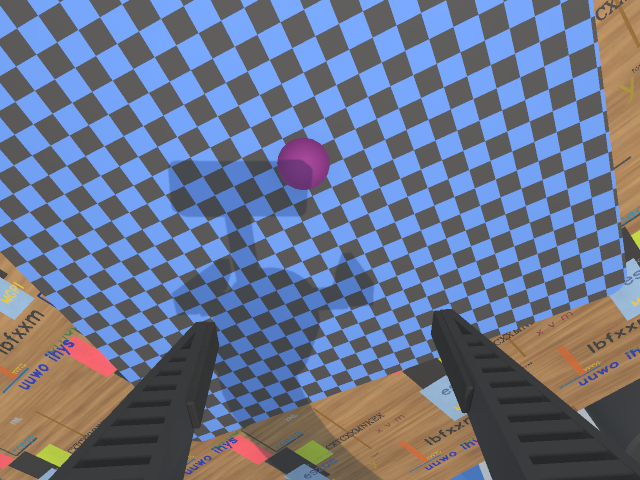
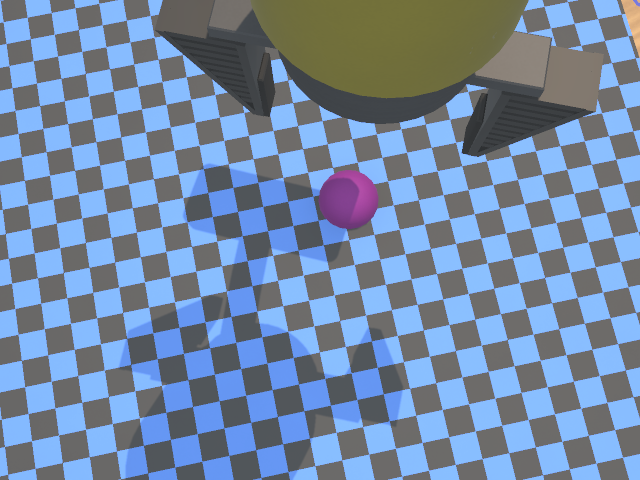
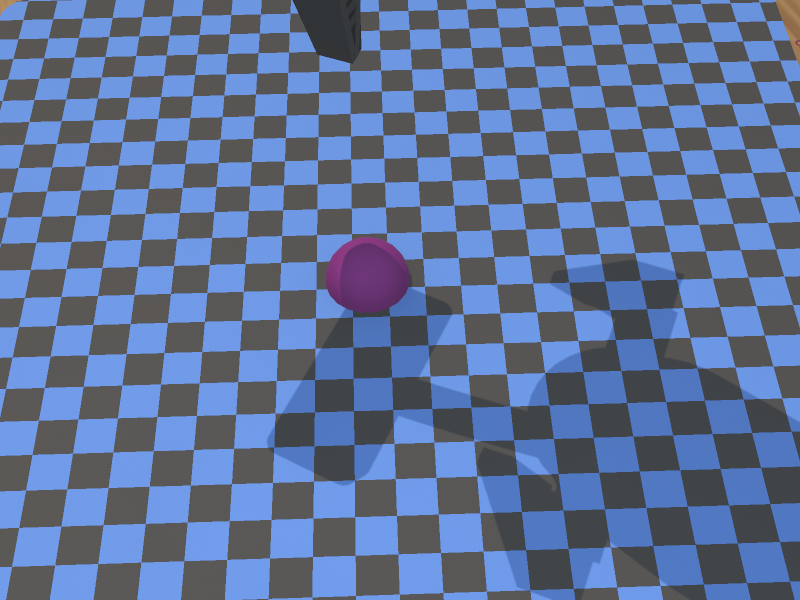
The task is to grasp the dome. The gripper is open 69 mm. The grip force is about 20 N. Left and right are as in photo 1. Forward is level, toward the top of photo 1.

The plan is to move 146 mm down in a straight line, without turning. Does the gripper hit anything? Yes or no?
Yes
